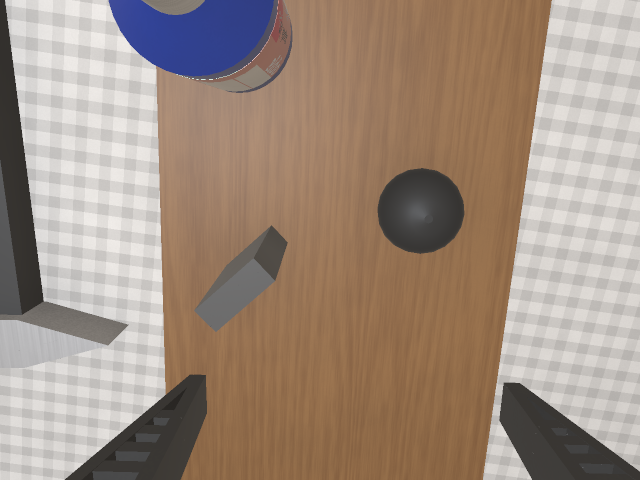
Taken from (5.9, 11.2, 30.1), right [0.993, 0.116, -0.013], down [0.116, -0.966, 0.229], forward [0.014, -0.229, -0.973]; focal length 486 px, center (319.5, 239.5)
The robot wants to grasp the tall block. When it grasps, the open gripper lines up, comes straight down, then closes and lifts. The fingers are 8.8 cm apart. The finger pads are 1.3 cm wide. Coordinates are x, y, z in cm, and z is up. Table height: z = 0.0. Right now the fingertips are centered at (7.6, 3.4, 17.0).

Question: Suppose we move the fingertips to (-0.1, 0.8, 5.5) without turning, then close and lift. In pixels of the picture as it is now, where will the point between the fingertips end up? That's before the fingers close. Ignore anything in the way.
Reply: (193, 308)

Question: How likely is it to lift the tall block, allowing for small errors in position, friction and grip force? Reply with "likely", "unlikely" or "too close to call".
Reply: unlikely

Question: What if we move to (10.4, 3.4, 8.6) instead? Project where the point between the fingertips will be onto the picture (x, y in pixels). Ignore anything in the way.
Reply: (402, 306)

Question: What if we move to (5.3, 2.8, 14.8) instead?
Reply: (280, 370)

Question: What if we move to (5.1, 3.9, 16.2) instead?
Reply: (273, 361)

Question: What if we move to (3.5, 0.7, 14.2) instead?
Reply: (227, 410)

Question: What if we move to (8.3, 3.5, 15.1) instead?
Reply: (370, 365)

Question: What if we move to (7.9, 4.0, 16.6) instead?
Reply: (364, 375)

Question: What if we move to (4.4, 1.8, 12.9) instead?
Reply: (259, 367)
